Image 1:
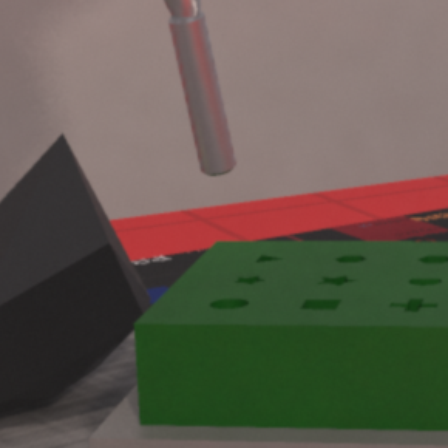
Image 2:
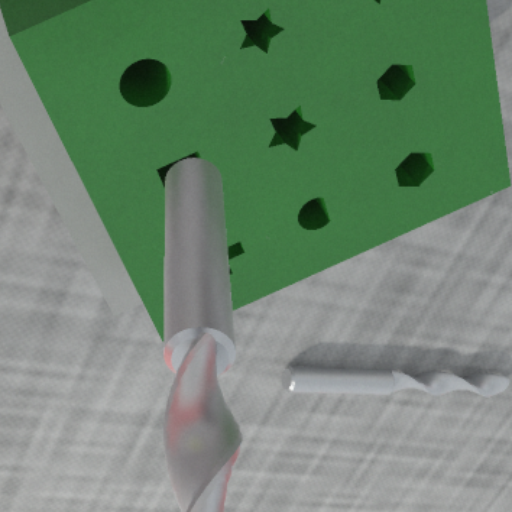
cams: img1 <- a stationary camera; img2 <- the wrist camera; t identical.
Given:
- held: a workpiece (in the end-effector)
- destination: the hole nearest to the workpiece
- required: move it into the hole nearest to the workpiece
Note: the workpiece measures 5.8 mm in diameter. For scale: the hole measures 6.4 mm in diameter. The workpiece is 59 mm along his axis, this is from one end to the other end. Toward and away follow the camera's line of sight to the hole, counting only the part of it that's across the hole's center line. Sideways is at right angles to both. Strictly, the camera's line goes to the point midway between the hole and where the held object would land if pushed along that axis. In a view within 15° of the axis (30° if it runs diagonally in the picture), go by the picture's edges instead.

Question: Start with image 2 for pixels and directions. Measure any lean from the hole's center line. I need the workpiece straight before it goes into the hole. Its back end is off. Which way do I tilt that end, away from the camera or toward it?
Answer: Away from the camera.
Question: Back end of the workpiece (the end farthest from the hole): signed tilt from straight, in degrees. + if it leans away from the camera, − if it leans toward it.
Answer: -7°
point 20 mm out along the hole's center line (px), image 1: (223, 182)
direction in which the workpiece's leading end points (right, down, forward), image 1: [0.17, 0.91, 0.37]
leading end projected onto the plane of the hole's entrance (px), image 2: (142, 80)
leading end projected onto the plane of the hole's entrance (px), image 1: (225, 304)
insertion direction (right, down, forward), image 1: [0.04, 0.99, 0.16]
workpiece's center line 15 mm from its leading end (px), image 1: (200, 83)
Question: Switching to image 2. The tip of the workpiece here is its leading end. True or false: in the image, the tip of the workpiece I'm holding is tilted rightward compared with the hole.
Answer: True
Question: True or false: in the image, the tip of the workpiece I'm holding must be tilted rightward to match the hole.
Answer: False
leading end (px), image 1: (219, 169)
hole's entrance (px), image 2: (145, 83)
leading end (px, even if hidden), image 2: (193, 179)
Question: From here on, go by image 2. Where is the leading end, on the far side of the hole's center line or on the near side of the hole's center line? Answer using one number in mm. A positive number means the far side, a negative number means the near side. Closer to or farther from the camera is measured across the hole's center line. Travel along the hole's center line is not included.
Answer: -0.5
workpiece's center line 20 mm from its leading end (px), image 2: (198, 306)
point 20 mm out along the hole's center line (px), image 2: (191, 171)
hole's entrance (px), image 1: (229, 303)
